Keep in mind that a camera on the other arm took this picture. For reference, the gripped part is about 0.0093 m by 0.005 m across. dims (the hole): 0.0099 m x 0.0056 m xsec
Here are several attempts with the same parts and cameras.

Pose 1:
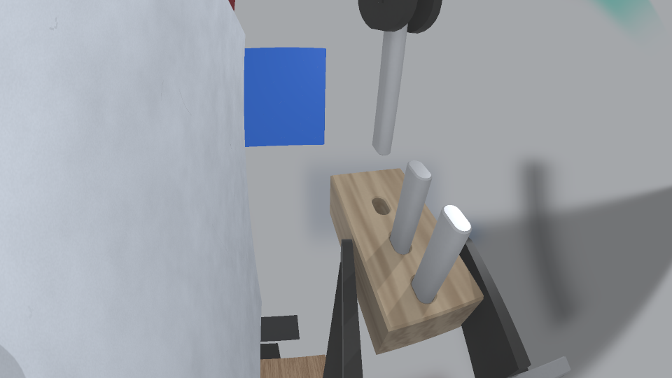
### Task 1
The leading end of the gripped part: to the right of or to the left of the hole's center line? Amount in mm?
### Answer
3.1 mm left
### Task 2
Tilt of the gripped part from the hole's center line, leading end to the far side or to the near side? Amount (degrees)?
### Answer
0.0 degrees
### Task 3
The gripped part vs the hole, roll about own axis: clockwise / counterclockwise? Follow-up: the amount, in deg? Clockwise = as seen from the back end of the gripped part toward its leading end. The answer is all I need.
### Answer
0.2 degrees clockwise
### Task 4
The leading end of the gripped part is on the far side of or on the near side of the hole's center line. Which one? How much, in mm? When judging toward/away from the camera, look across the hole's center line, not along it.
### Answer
5.3 mm to the far side
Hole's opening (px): (380, 205)

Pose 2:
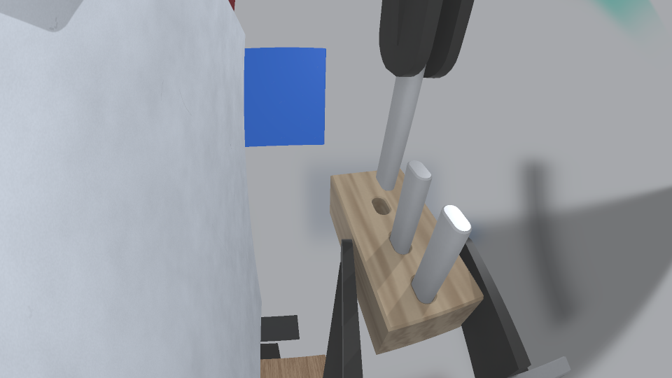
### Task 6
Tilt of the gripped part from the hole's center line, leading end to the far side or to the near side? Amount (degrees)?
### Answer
5.1 degrees to the far side
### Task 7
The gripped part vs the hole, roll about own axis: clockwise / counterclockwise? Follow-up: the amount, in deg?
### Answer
3.2 degrees counterclockwise
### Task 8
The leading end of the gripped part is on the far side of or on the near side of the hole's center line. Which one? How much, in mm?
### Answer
0.2 mm to the far side
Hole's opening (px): (380, 205)

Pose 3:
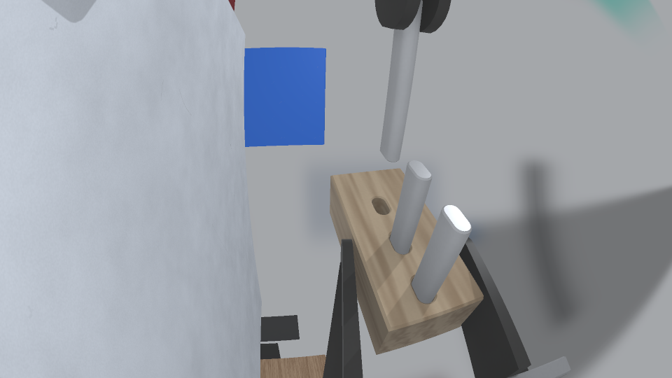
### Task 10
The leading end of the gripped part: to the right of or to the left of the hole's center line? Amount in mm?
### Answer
0.0 mm
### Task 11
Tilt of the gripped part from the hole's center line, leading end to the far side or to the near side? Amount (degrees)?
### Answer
0.0 degrees
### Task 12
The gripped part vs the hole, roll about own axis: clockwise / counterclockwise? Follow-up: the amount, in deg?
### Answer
0.0 degrees
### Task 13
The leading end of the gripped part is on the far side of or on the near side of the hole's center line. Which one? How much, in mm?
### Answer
0.0 mm
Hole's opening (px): (380, 205)

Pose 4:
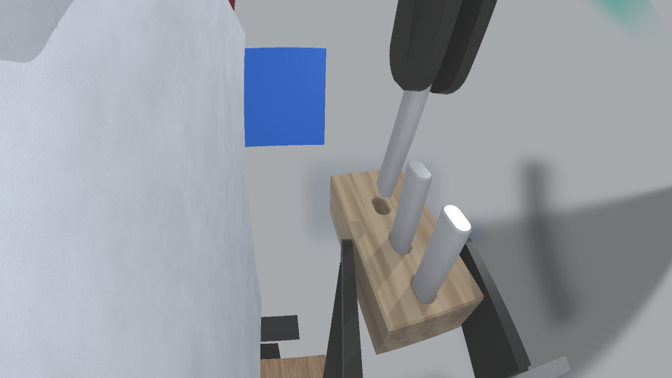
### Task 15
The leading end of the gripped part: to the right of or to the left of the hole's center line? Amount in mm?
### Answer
0.1 mm right
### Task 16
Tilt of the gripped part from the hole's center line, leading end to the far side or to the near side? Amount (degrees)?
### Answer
6.0 degrees to the far side
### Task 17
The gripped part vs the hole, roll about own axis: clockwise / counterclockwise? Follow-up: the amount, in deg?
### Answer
7.7 degrees clockwise
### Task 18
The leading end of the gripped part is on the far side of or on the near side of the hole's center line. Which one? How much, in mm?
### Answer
0.3 mm to the far side
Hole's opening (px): (380, 205)

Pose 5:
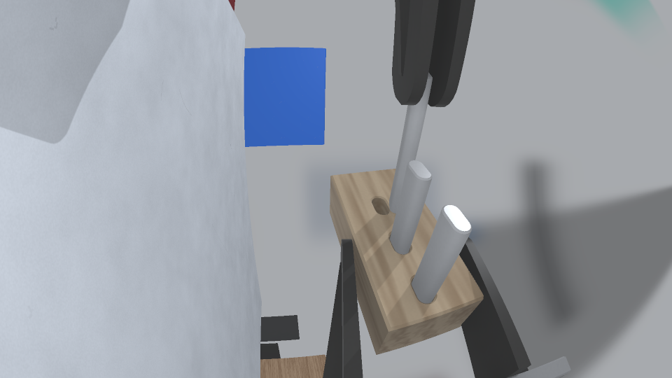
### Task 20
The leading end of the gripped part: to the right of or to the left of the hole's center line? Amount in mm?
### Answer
5.6 mm right
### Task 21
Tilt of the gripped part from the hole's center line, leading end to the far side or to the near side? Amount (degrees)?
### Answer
0.2 degrees to the near side
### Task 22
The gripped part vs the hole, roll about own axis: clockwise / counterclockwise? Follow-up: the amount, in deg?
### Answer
20.2 degrees clockwise
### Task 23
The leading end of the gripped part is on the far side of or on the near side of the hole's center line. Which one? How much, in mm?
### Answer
0.2 mm to the near side
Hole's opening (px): (380, 205)

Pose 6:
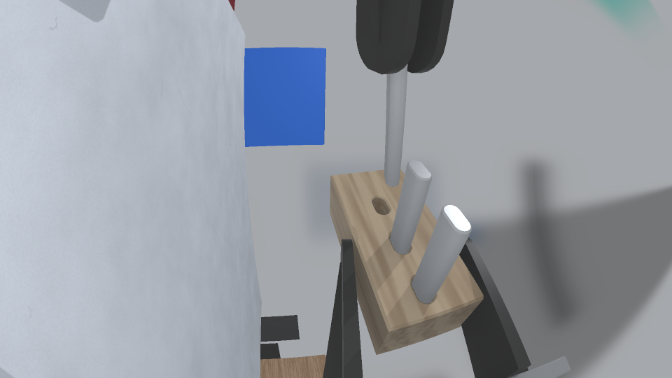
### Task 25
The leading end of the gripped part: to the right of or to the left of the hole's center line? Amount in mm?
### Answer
2.1 mm right
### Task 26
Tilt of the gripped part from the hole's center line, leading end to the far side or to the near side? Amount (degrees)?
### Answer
6.6 degrees to the far side
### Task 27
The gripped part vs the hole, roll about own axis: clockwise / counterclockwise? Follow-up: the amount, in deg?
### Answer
12.9 degrees clockwise
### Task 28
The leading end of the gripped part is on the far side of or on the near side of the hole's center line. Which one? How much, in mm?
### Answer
3.5 mm to the far side
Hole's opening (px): (380, 205)

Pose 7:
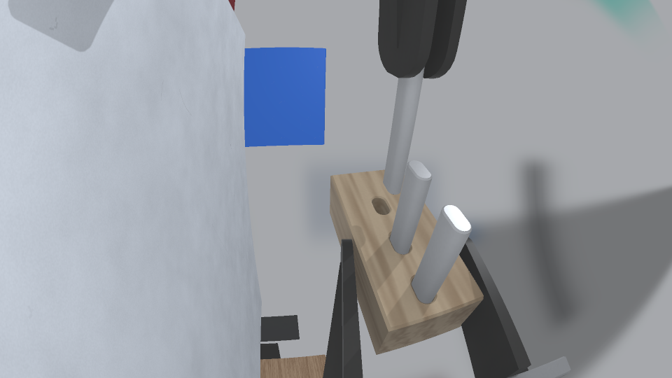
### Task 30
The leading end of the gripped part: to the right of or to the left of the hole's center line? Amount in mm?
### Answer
2.7 mm right
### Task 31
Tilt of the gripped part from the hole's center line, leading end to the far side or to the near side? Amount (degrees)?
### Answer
0.1 degrees to the far side
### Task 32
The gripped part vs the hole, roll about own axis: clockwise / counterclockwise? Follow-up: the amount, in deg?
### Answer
0.9 degrees clockwise
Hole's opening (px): (380, 205)

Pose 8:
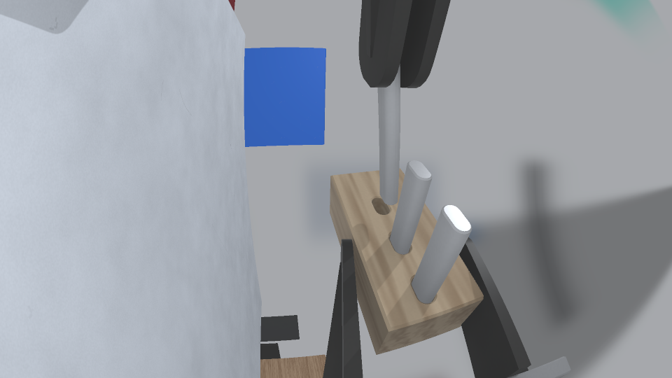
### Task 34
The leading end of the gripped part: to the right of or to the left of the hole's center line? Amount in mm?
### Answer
2.3 mm right
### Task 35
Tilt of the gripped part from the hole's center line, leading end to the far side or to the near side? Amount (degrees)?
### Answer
1.3 degrees to the near side
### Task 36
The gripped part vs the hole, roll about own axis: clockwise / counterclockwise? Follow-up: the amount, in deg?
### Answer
1.7 degrees clockwise
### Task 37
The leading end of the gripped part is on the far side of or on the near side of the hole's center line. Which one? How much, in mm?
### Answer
3.1 mm to the near side
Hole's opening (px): (380, 205)
